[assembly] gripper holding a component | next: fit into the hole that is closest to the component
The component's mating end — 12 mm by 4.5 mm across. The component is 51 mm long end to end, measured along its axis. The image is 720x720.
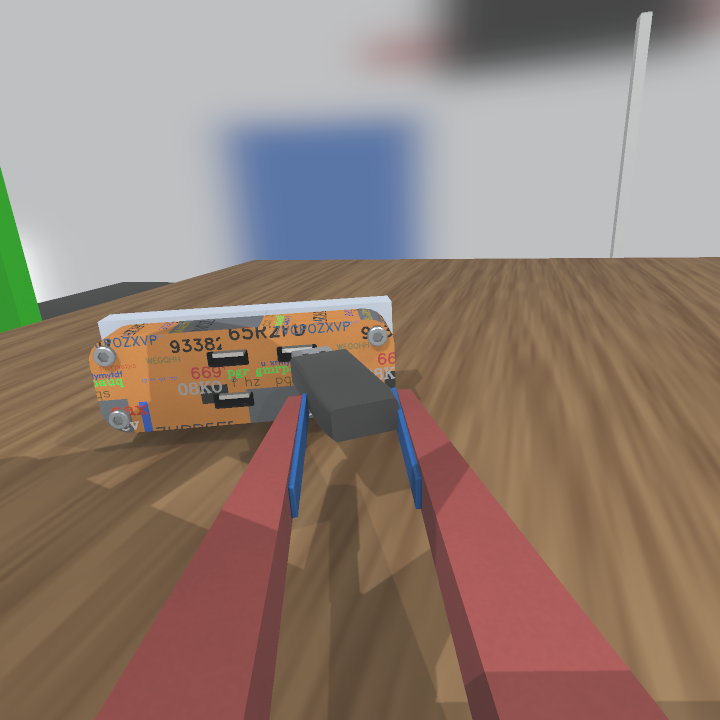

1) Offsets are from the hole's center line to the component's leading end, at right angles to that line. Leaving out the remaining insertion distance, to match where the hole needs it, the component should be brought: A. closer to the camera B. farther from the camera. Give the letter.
B
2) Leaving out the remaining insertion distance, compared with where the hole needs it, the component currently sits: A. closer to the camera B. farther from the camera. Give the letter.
A
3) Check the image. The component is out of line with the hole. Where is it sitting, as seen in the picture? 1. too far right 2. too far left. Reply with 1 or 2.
1
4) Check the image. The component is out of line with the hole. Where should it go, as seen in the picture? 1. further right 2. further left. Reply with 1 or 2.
2
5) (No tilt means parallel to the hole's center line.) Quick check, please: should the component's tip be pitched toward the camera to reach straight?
Yes
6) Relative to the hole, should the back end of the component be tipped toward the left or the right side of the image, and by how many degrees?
Toward the left side, 14 degrees
